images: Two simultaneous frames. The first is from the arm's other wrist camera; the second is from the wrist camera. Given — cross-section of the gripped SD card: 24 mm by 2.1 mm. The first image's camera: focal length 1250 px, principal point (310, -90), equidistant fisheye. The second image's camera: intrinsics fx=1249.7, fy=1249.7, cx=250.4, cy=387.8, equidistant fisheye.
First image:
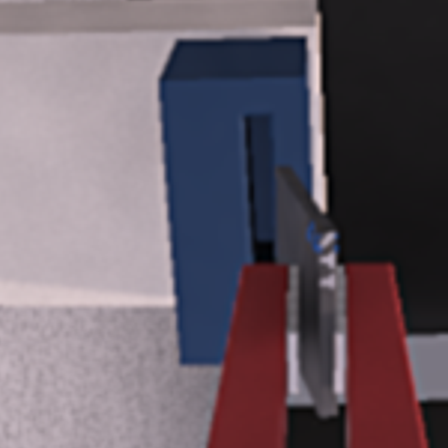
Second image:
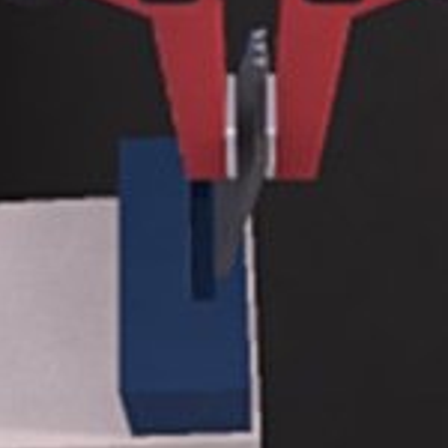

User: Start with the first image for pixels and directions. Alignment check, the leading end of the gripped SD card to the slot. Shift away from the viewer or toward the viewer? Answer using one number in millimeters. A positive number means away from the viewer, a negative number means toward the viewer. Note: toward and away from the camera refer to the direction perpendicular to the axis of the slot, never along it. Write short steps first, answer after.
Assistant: The first image: leading end at (283, 246), slot at (260, 197)
The second image: leading end at (221, 213), slot at (200, 229)
Let g be the gap along the axis, d the offset away from the first image's camera, and s the offset to the right in the first image
s ≈ 4.1 mm
In the first image it looks 6.6 mm out along the axis: 0.37 g + 0.93 d - 0.03 s = 6.6
In the second image it looks 2.4 mm out along the axis: 0.45 g - 0.88 d - 0.16 s = 2.4
Solving: g = 11.8 mm, d = 2.5 mm
=> -2.5

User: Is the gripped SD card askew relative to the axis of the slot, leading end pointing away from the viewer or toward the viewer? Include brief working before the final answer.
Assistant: Leading end at (283, 246)
30 mm back along its center line: (324, 320)
If it were straight, that would be at (276, 345)
The difference has a component of 25.8 px toward the viewer
At about 7.25 px/mm, that's 25.8 / 7.25 = 3.6 mm
Its back end leans asin(3.6 / 30) = 7° that way, so its leading end points away from the viewer
=> away

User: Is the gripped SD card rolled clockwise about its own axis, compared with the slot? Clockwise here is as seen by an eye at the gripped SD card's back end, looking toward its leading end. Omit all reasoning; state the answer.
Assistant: yes

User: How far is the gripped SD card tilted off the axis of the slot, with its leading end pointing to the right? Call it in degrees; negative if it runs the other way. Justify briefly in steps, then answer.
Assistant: Leading end at (283, 246)
30 mm back along its center line: (324, 320)
If it were straight, that would be at (276, 345)
The difference has a component of 45.3 px to the right
At about 8.34 px/mm, that's 45.3 / 8.34 = 5.4 mm
Its back end leans asin(5.4 / 30) = 10° that way, so its leading end points to the left
=> -10
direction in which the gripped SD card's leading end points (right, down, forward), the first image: [-0.19, -0.04, 0.98]
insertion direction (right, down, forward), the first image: [0.01, -0.15, 0.99]
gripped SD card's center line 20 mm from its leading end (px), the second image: (244, 141)
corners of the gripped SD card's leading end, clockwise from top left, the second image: (215, 152), (227, 154), (227, 277), (214, 276)
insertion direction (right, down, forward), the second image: [0.00, 0.33, 0.94]
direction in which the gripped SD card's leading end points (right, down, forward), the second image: [-0.19, 0.42, 0.89]
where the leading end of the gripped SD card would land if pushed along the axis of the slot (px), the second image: (223, 244)
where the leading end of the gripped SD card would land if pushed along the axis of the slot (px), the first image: (285, 215)

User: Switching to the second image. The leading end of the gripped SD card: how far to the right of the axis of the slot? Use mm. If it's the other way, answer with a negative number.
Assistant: 3.6
